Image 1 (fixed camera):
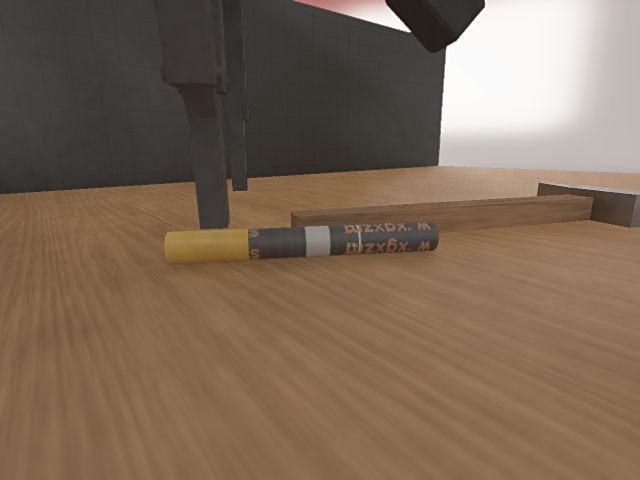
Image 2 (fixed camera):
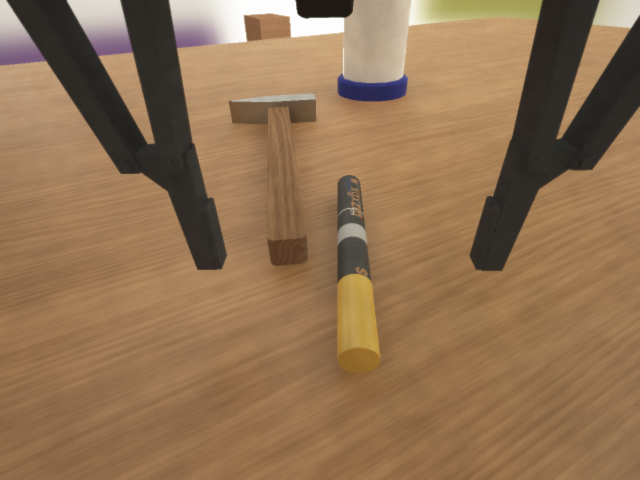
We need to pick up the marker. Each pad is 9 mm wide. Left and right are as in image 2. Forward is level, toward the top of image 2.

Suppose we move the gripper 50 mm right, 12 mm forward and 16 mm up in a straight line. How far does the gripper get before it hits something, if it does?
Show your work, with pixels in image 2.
Path of the gripper's tip: (346, 263) to (465, 211)
Height above the table: 29 mm to 46 mm
Nothing is in the way.
Answer: All the way
